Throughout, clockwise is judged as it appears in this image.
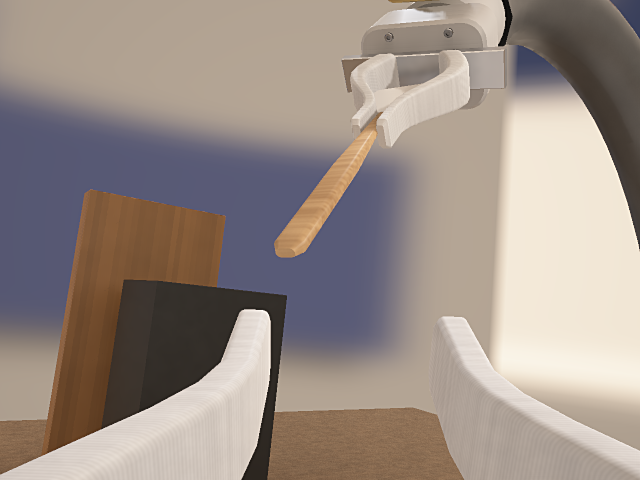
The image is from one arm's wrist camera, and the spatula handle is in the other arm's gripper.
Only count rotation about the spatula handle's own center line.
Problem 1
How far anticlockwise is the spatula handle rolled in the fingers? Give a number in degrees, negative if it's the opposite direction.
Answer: 5
